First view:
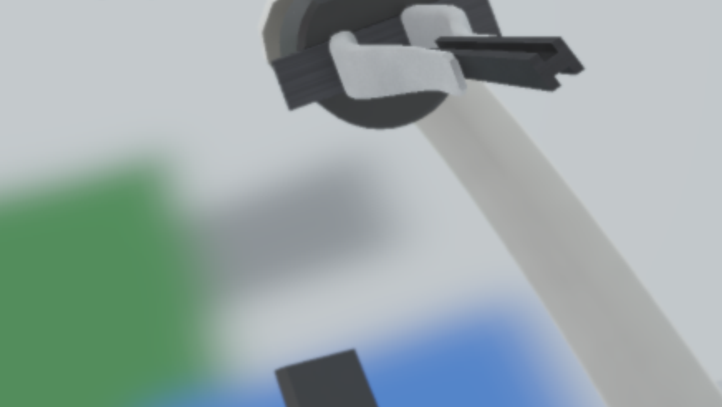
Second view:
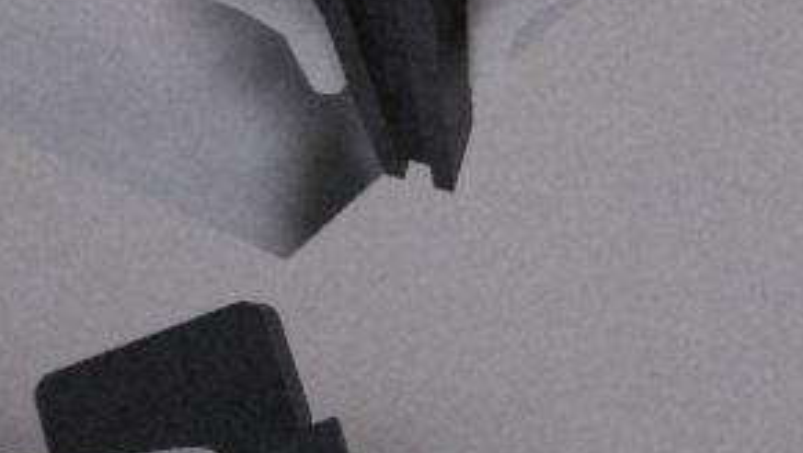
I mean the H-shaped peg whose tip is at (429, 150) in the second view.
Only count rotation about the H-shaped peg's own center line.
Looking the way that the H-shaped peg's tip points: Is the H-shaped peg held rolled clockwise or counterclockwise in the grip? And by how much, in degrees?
16 degrees clockwise
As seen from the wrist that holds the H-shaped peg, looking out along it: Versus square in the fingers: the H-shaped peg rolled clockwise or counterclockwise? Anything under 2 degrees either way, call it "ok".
Clockwise
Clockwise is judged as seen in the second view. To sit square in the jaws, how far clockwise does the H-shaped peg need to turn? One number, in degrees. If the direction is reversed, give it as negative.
-16
